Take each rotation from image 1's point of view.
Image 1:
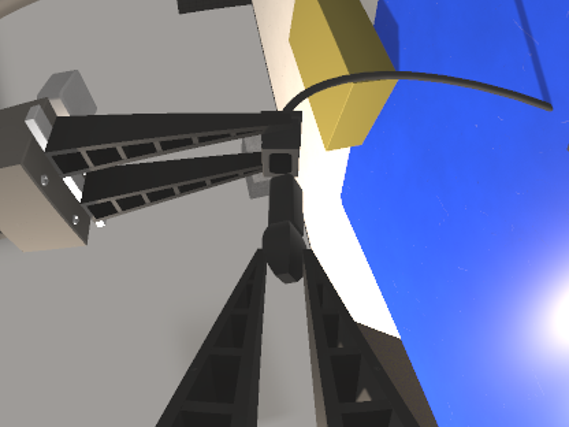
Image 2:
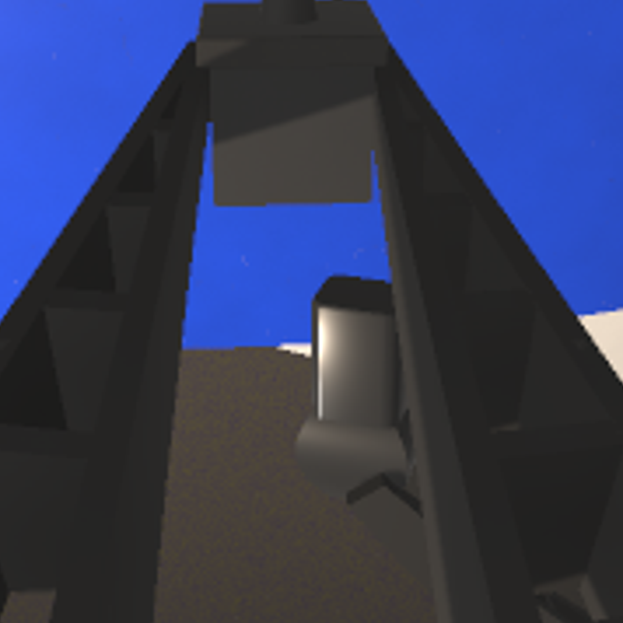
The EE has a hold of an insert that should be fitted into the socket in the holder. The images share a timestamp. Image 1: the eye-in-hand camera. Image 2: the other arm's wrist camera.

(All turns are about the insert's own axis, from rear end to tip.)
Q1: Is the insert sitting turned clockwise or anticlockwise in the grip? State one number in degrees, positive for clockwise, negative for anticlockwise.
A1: -23.3

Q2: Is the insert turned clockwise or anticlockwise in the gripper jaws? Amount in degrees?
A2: anticlockwise, 23.3 degrees
